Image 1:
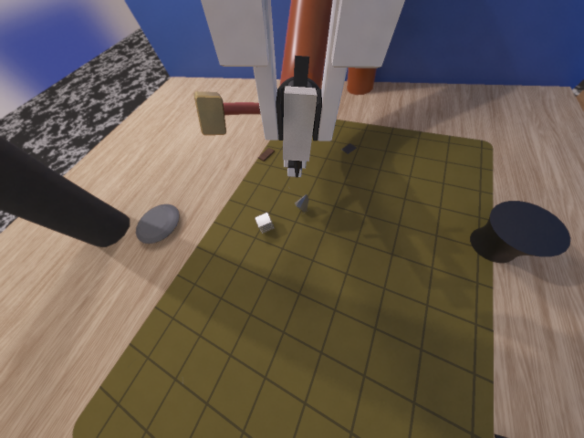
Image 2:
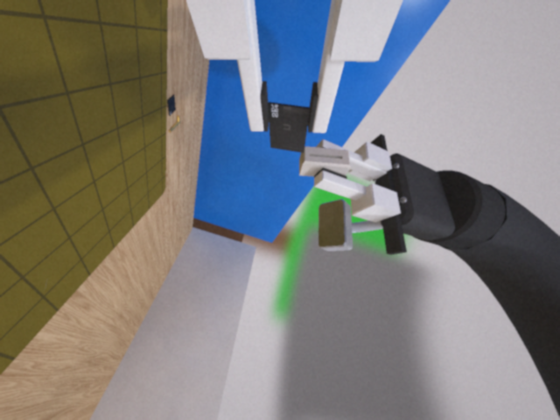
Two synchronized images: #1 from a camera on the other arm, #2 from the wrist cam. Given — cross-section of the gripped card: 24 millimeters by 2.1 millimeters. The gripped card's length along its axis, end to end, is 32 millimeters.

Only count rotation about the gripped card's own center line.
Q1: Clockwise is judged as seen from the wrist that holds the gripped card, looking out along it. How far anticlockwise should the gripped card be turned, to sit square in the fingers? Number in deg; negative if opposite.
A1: 10

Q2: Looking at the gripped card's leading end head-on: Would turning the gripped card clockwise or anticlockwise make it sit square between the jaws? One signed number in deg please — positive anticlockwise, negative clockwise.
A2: -10
